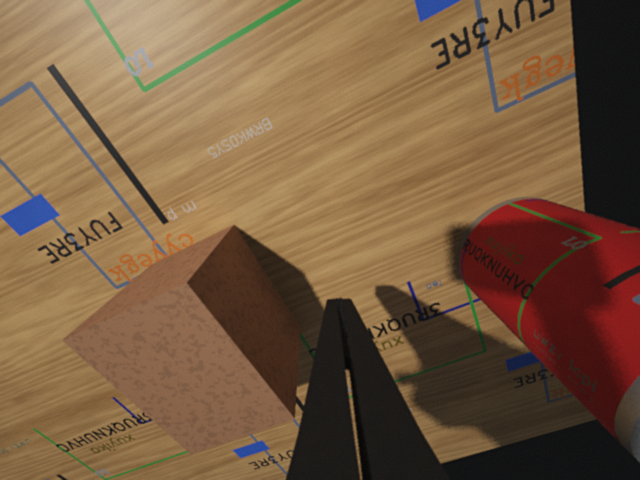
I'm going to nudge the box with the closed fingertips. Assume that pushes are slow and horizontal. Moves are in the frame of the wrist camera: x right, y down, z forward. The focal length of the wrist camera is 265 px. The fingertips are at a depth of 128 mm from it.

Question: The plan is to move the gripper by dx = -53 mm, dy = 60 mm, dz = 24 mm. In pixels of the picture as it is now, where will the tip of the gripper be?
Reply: (243, 397)

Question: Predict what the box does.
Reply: It slides, and turns clockwise by about 35° (seen from above).

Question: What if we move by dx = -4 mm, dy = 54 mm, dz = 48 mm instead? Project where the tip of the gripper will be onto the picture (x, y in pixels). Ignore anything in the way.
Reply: (326, 367)

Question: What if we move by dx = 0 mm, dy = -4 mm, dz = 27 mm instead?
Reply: (335, 284)

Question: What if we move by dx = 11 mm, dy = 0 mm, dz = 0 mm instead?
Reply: (361, 303)

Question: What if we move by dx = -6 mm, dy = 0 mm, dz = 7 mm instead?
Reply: (325, 300)
